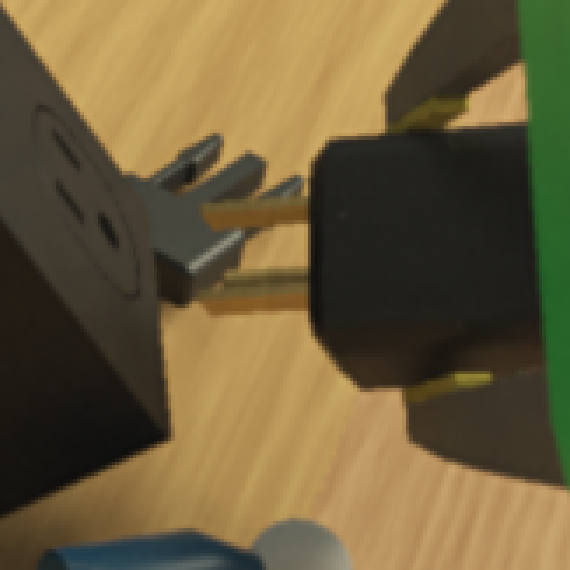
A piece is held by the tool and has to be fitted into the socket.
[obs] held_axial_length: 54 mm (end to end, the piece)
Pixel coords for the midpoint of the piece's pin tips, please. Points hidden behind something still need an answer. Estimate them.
x=214, y=273

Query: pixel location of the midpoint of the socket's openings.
x=87, y=201

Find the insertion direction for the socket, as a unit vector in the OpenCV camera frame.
[-0.83, 0.46, 0.31]

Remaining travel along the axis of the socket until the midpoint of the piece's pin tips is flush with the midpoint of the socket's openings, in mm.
11.9 mm

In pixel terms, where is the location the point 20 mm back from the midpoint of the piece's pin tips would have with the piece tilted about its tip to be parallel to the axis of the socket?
x=342, y=211

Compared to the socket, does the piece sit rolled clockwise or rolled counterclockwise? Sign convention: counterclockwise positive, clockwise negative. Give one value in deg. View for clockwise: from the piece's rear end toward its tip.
27

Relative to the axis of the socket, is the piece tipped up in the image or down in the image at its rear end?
down

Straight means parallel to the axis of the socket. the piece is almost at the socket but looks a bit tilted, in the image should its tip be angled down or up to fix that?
its tip should be angled down.

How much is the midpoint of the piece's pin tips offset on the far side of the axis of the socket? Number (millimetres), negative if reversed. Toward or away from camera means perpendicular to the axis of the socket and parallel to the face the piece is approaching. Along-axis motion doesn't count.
-0.5
